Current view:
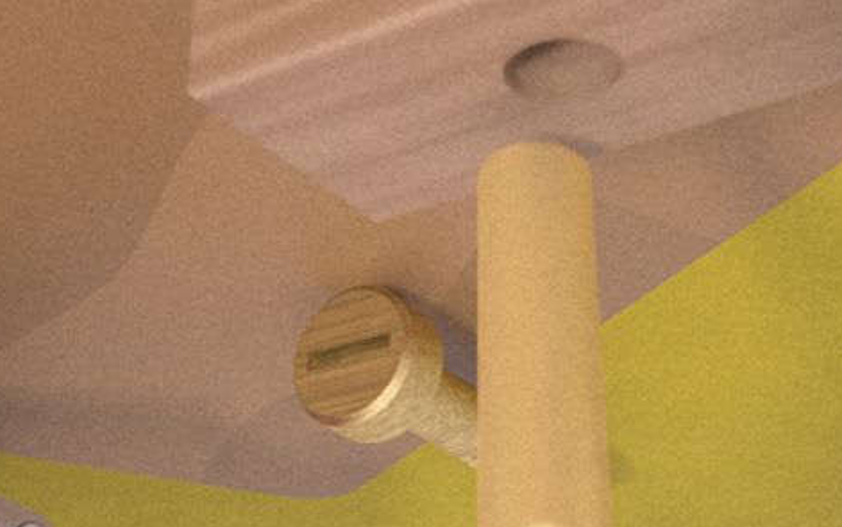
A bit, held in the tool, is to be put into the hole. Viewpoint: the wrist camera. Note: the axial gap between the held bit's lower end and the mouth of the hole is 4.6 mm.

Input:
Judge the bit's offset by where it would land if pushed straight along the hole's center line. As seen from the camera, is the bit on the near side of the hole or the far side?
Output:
far
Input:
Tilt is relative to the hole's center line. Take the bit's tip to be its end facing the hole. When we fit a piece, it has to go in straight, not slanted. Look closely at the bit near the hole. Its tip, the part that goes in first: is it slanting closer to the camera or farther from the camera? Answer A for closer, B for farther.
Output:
B
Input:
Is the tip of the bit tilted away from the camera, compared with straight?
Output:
Yes
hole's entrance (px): [563, 71]
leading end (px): [534, 170]
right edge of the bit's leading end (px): [579, 168]
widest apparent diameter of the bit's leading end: 89 px
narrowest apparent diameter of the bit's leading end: 58 px
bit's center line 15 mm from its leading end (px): [539, 324]
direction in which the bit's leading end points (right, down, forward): [0.02, -0.69, 0.72]
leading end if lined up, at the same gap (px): [566, 122]
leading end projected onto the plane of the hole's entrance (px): [531, 120]
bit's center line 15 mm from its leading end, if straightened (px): [543, 345]
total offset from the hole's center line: 7.8 mm
